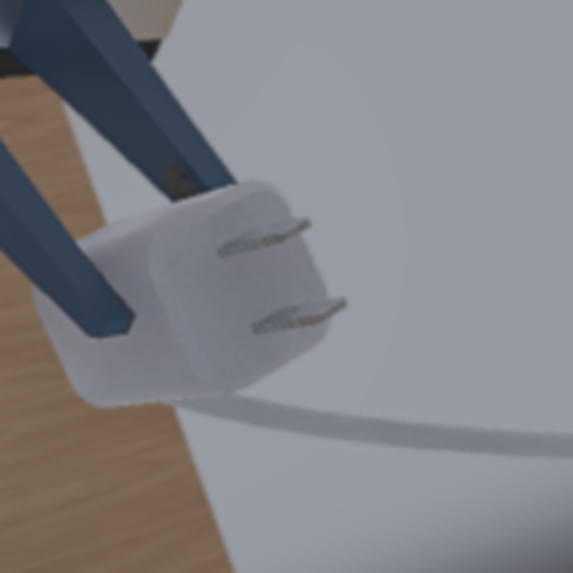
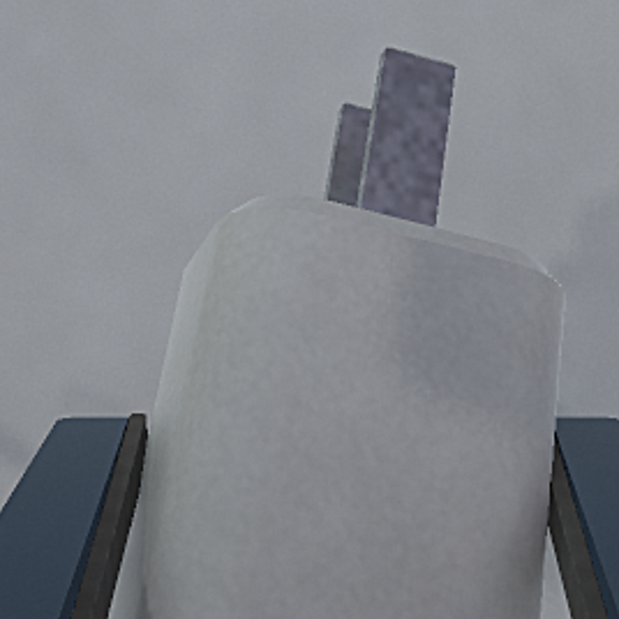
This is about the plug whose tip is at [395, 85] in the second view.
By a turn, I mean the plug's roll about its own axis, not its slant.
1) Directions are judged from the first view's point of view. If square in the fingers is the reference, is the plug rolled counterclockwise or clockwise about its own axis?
counterclockwise
